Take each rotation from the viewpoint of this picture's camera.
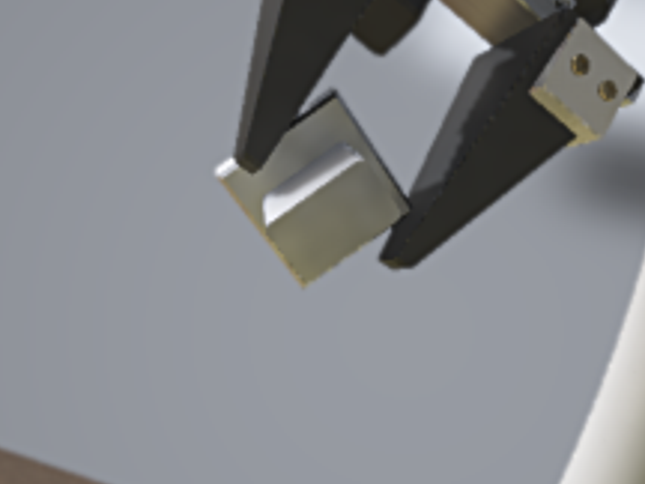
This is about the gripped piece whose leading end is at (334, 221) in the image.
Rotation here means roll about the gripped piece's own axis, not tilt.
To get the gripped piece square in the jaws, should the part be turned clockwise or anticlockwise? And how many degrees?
19.8° anticlockwise
